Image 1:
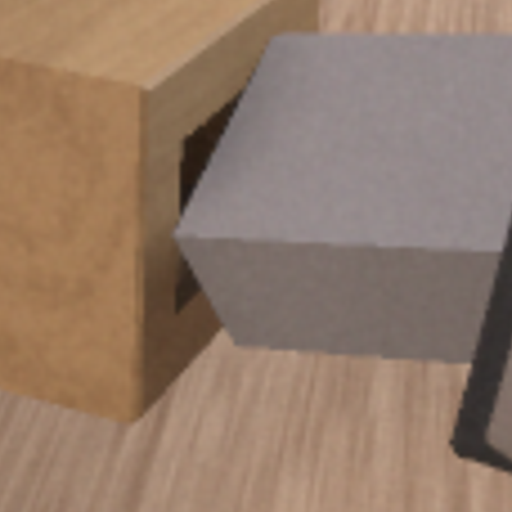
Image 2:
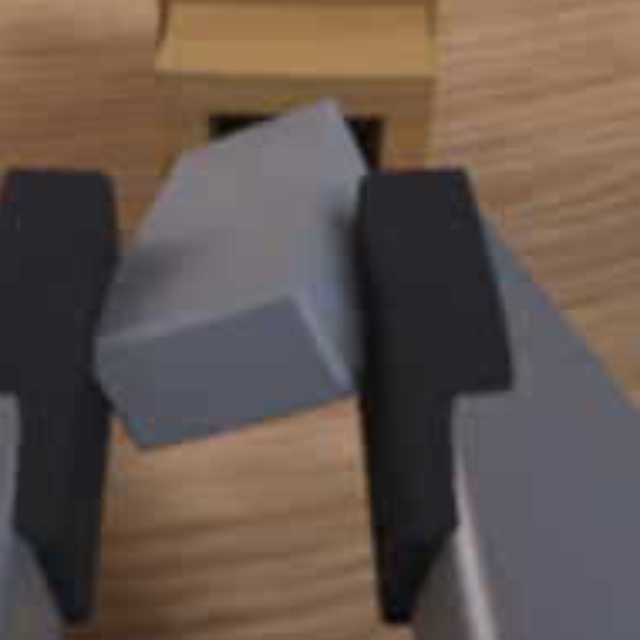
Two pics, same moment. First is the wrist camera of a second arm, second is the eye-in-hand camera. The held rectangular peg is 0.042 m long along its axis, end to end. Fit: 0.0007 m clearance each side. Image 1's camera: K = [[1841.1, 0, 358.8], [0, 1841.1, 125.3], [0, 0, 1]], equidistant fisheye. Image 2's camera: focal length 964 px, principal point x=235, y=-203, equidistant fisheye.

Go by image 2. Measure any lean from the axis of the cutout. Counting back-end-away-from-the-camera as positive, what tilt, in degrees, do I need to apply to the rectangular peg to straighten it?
13 degrees
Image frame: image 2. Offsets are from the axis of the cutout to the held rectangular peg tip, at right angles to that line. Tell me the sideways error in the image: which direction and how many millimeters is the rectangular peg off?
Left, 2 mm
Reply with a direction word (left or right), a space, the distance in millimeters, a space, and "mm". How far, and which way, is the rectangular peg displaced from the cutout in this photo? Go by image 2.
left 2 mm
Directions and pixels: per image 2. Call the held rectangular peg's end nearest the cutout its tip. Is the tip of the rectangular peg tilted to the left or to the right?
The tip is tilted to the right.
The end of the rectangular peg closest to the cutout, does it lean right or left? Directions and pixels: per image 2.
It leans right.
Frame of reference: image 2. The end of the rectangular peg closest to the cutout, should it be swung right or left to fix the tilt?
It should be swung left.
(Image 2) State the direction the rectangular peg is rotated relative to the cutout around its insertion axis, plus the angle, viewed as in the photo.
counterclockwise, 27°
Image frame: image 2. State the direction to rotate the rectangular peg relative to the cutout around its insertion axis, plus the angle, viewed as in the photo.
clockwise, 27°
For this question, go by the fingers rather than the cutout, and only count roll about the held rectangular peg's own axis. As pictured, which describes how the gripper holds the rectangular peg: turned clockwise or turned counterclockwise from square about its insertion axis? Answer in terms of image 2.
It's held turned counterclockwise from square.
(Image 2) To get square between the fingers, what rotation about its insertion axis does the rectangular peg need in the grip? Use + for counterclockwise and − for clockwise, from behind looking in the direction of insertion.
-25°
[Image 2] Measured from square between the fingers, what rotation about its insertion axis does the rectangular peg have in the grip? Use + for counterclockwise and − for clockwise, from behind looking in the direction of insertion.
25°
